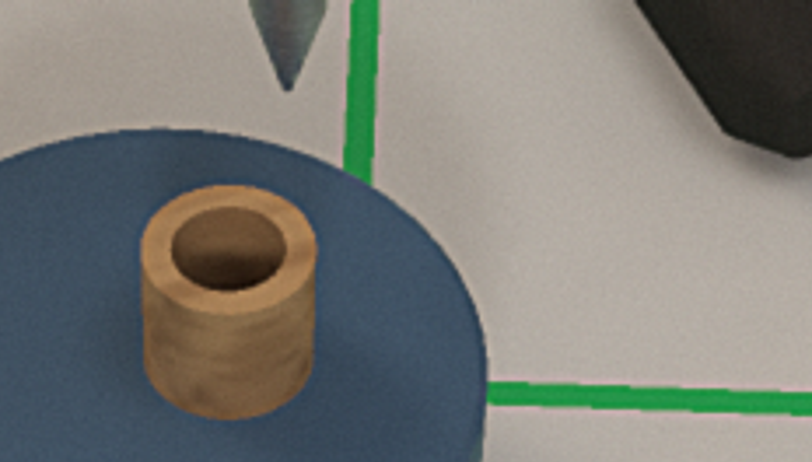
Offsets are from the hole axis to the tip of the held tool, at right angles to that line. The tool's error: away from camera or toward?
Away from the camera.

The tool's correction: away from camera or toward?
Toward the camera.

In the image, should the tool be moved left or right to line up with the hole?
Left

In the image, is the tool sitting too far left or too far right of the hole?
Right
